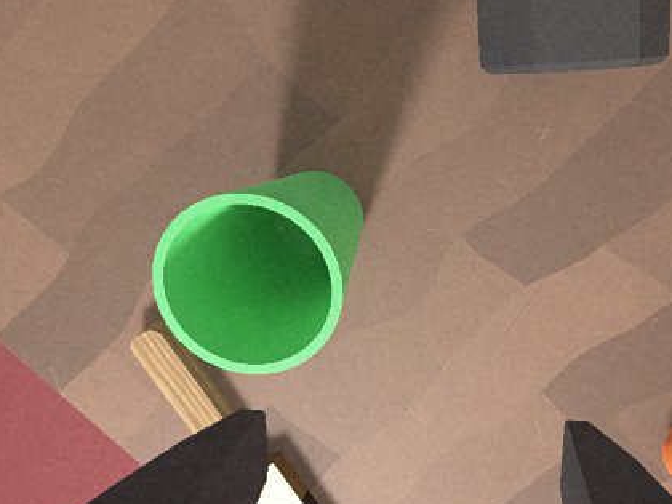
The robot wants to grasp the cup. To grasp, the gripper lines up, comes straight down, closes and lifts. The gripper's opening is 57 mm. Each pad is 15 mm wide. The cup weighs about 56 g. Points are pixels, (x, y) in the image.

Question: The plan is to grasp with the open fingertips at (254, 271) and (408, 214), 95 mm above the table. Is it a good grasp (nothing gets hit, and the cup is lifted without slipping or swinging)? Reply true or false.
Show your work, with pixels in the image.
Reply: Way in: clear.
The fingers overlap it by 8 mm from their tips.
Width at the pads: 5 mm
Once gripped, the pads press on it about 5° from head-on.
Weight: about 56 g
Center of mass: (288, 245), 29 mm horizontally from the middle of where it's gripped
The pads can hold that.
Answer: true
